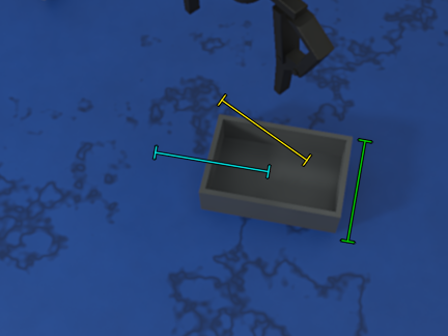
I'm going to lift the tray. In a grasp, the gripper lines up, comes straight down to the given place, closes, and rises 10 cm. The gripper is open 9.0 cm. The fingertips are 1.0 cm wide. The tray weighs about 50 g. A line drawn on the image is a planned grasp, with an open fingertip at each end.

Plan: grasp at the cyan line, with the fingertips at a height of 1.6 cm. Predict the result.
It's held firmly, and lifts cleanly.
